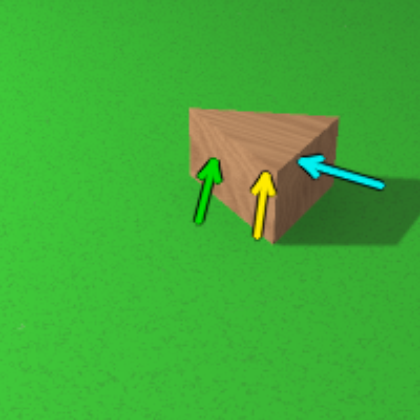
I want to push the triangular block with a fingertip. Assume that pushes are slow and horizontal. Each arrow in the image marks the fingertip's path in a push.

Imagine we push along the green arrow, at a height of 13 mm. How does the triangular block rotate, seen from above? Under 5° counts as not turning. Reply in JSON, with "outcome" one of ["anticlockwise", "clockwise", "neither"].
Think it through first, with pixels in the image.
The push goes from (198, 220) to (213, 162).
In the image, it goes mostly up.
The center of mass is at (266, 165). Projected to the push's height, it's at (265, 177).
The push's line passes left of the center of mass.
Pushing up, left of the center of mass, turns it clockwise.
Answer: {"outcome": "clockwise"}
